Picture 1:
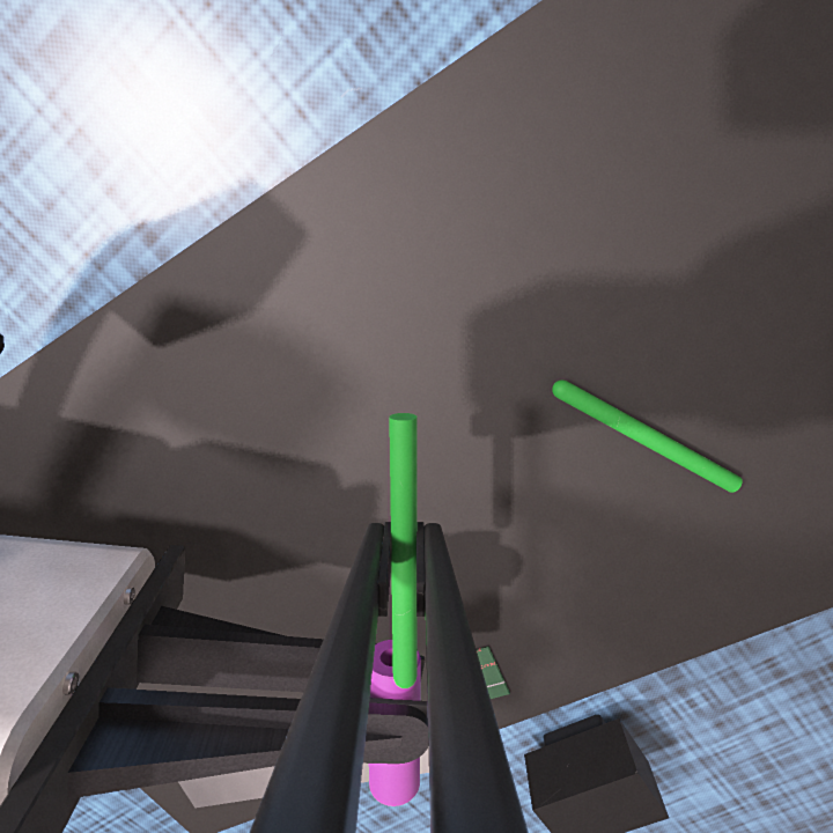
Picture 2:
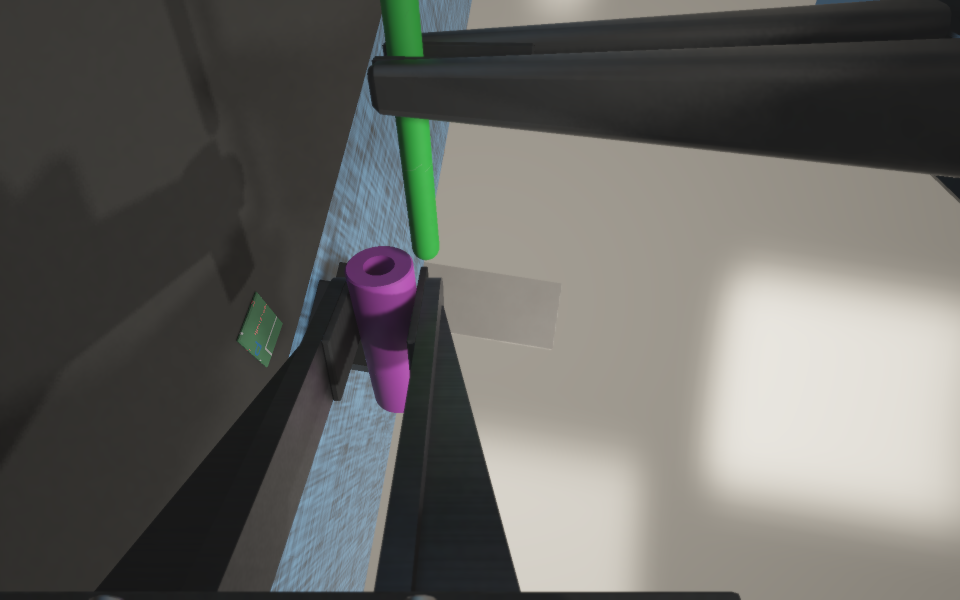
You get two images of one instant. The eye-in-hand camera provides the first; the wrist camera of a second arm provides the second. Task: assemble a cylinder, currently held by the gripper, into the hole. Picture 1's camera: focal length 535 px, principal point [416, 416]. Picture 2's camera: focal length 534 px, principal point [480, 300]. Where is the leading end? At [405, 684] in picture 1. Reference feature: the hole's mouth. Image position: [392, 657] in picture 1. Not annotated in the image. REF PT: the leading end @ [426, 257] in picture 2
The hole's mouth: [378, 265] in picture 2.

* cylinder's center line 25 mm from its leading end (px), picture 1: [404, 605]
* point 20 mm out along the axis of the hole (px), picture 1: [392, 597]
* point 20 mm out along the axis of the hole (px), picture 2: [365, 190]
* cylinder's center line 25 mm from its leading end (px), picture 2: [416, 161]
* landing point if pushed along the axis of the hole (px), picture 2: [427, 257]
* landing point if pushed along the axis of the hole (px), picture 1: [405, 685]
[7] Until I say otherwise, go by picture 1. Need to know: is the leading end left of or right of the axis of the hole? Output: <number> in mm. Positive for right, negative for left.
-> 3.3
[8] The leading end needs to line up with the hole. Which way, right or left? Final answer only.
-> left
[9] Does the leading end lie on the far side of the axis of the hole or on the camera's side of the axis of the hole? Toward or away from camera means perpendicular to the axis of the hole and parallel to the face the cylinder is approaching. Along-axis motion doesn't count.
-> camera's side
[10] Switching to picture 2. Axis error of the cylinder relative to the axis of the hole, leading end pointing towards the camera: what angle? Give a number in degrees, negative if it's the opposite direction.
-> 0
